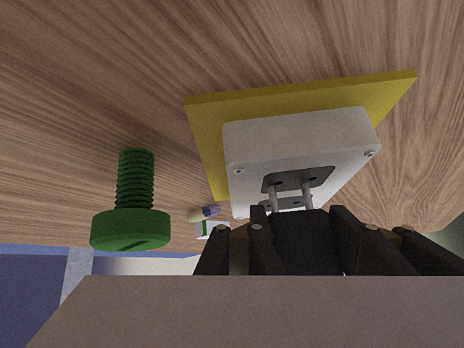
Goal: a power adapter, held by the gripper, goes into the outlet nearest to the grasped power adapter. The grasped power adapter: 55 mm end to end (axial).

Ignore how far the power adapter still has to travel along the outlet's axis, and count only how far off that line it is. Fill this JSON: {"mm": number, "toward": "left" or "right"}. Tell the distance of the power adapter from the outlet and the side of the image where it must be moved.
{"mm": 4.5, "toward": "right"}
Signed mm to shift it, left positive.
-4.5 mm
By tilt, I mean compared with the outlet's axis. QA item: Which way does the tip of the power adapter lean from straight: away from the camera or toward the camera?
The tip leans 4° toward the camera.
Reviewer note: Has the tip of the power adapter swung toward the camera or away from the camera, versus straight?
The tip has swung 4° toward the camera.
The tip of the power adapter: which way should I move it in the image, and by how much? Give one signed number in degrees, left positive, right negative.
3°
